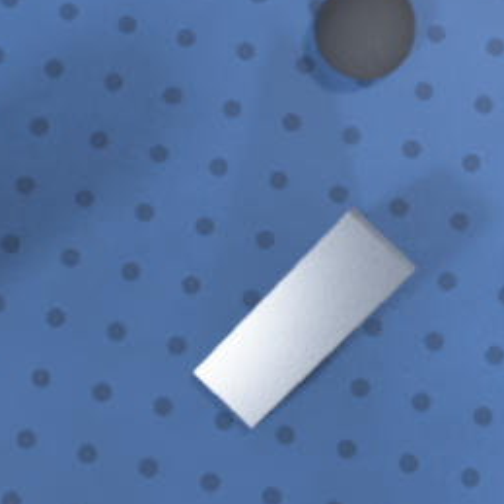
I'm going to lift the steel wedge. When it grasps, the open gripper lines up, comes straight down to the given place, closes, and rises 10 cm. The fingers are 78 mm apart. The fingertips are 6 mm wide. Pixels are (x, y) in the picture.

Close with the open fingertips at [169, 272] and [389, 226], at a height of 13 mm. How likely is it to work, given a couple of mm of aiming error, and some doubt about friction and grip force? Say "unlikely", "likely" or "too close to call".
unlikely
